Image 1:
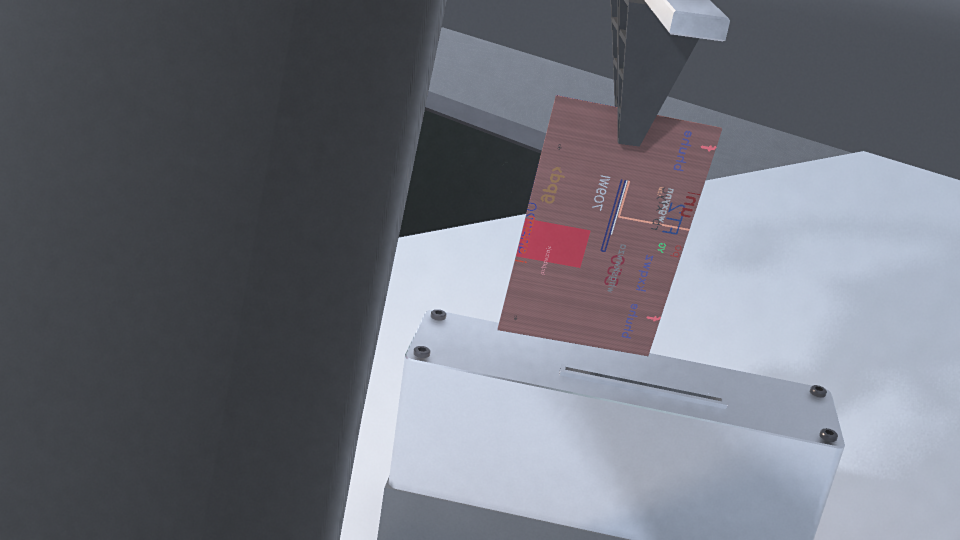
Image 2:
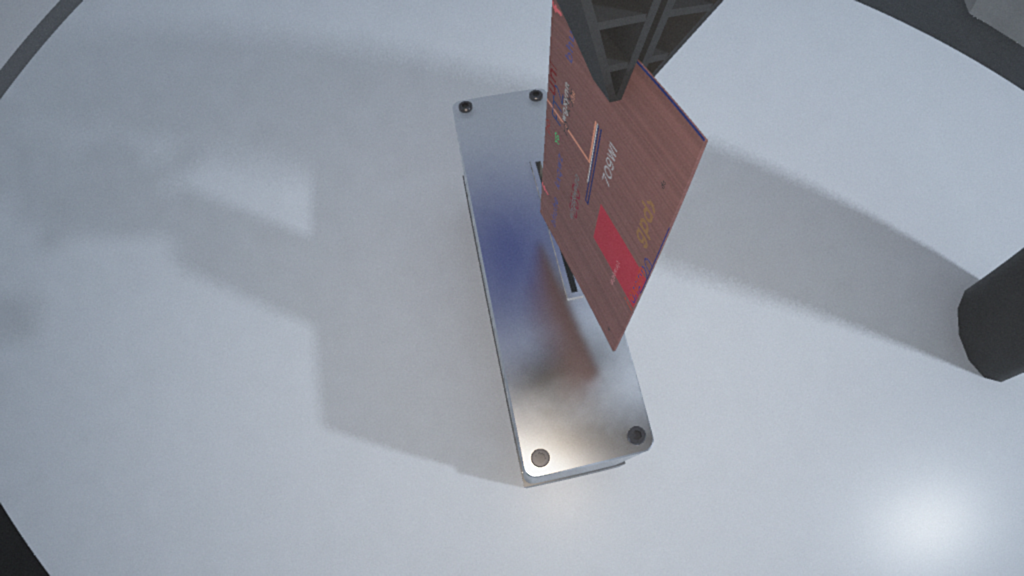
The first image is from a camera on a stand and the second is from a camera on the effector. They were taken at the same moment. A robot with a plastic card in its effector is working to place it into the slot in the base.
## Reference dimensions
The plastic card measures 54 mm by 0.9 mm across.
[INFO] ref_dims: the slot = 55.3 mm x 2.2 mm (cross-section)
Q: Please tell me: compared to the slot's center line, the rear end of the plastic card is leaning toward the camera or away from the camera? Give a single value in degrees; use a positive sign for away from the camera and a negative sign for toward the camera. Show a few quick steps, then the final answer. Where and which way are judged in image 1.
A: Tip at (573, 343)
50 mm back along its center line: (610, 214)
If it were straight, that would be at (599, 210)
The difference has a component of 1.4 px toward the camera
At about 1.07 px/mm, that's 1.4 / 1.07 = 1.3 mm
Its rear end leans asin(1.3 / 50) = 1° that way, so its tip points away from the camera
Answer: -1
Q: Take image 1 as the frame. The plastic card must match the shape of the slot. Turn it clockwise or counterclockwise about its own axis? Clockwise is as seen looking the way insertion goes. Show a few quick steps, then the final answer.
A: Across its tip, its midline runs from (501, 330) to (644, 355)
Matched to the slot, that would run from (502, 324) to (645, 362)
So it's rolled about 10° counterclockwise
Answer: Clockwise
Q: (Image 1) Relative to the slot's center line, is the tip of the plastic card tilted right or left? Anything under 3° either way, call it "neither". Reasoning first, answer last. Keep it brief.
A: Tip at (573, 343)
50 mm back along its center line: (610, 214)
If it were straight, that would be at (599, 210)
The difference has a component of 11.2 px right
At about 3.06 px/mm, that's 11.2 / 3.06 = 3.7 mm
Its rear end leans asin(3.7 / 50) = 4° that way, so its tip points left
Answer: Left
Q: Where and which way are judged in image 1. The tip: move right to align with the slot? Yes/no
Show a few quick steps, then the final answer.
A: Tip at (573, 343), slot at (643, 384)
Gap along the axis ≈ 10.1 mm
Pushed straight in, it lands at (568, 368)
Its miss has a component of 76.8 px left
Scale that way ≈ 2.88 px/mm
Offset = 76.8 / 2.88 = 26.7 mm
Answer: Yes
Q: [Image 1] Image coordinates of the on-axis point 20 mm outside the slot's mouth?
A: (655, 333)
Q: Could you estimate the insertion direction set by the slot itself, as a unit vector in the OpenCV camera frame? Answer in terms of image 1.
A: [-0.14, 0.90, 0.41]
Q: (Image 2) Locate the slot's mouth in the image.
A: (555, 221)
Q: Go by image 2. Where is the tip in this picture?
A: (575, 276)
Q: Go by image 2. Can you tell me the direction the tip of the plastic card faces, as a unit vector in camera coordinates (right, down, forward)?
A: [0.01, 0.47, 0.88]
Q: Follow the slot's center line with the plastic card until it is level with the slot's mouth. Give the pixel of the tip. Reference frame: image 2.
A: (572, 289)
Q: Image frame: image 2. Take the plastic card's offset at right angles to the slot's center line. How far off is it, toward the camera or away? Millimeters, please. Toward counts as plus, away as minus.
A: +25.0 mm
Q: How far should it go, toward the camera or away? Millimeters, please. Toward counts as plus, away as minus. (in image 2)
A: -25.0 mm
